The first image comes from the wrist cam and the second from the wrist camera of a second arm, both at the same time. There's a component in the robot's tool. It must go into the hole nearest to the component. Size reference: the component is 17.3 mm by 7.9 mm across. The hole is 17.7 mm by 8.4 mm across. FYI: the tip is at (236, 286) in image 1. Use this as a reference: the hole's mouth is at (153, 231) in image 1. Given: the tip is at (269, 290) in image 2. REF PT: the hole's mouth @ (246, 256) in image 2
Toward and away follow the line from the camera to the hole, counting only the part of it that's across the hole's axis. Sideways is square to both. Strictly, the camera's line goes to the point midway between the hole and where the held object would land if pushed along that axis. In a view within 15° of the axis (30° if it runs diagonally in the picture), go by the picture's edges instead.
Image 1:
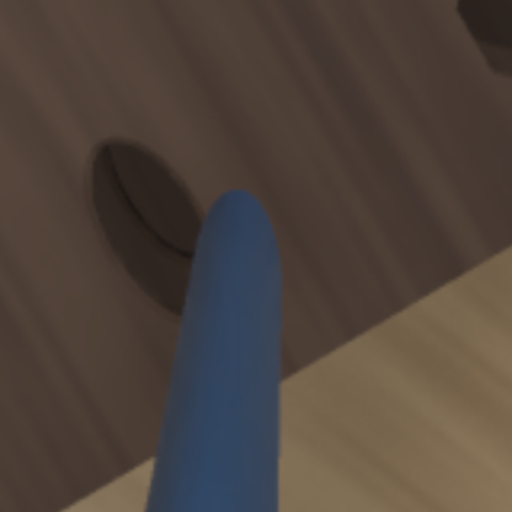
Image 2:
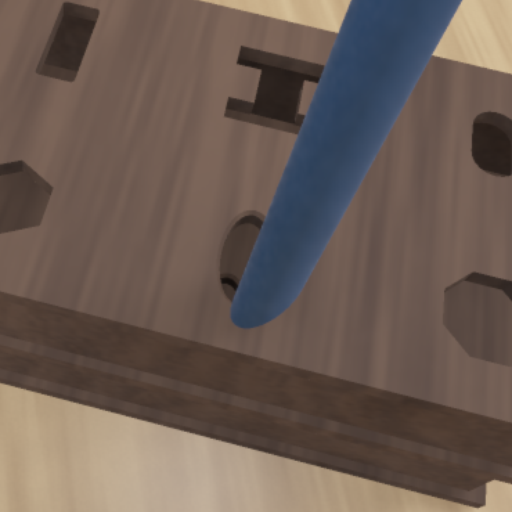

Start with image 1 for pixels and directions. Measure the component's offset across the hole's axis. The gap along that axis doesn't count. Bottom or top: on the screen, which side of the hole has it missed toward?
bottom

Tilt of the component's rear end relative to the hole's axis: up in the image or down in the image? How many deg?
1 degree up

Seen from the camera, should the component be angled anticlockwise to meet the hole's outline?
Yes

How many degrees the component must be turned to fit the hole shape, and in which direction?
31° counterclockwise

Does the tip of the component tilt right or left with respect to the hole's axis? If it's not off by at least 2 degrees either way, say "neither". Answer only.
neither

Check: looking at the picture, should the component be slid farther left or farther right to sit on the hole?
Farther left

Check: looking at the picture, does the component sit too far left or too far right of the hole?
Too far right

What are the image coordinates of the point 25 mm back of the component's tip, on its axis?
(229, 359)

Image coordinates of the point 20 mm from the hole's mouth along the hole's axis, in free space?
(145, 282)

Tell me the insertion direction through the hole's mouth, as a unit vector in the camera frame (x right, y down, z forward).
[0.01, 0.00, 1.00]

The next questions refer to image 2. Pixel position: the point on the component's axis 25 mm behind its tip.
(311, 203)

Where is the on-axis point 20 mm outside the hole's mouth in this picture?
(274, 190)

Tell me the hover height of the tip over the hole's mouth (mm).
4

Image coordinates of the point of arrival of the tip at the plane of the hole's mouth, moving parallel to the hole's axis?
(264, 300)

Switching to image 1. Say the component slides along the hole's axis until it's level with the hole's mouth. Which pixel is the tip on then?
(236, 277)
